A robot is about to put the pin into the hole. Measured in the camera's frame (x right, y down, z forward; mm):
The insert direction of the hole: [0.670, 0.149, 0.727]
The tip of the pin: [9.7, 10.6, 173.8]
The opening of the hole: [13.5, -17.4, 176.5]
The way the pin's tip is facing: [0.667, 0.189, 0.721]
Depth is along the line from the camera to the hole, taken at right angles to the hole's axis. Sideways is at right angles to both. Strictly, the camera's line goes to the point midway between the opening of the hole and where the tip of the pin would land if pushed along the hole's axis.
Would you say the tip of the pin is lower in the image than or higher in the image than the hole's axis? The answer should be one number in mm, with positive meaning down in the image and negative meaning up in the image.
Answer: +27.9
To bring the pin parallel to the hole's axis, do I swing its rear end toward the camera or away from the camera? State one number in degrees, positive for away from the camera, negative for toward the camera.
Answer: -0.6
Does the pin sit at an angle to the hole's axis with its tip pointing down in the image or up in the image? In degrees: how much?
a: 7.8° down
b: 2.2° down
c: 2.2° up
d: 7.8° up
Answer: b
